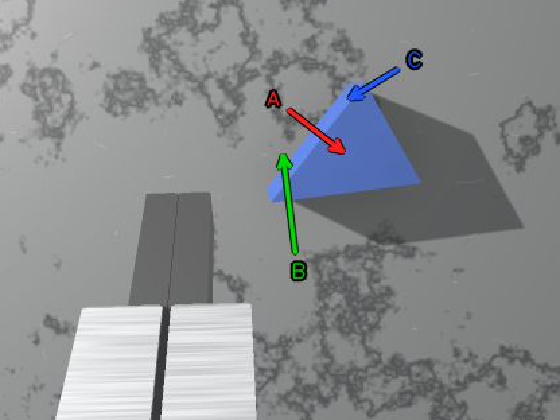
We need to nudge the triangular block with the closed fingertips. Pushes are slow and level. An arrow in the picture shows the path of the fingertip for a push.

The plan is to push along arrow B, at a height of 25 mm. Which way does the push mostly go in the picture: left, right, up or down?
up

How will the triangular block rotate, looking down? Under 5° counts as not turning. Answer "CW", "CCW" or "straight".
CW
